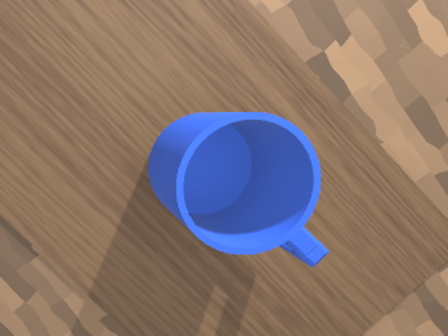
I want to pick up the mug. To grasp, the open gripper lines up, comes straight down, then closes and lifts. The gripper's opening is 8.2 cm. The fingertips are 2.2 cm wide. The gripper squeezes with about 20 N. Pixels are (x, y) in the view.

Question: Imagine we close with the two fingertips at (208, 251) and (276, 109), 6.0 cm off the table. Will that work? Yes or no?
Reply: Yes
